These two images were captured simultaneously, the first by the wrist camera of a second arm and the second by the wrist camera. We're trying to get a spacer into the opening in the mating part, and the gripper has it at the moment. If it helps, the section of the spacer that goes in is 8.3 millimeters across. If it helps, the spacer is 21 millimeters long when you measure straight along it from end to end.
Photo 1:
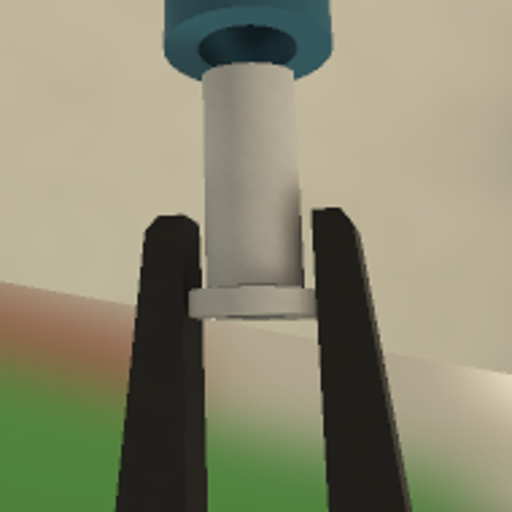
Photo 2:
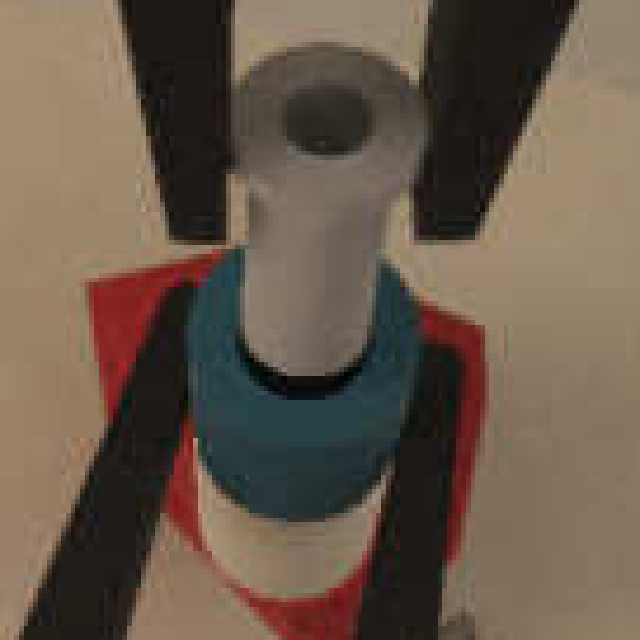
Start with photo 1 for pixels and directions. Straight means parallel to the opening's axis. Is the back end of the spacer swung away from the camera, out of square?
Yes
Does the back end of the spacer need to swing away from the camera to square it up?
No
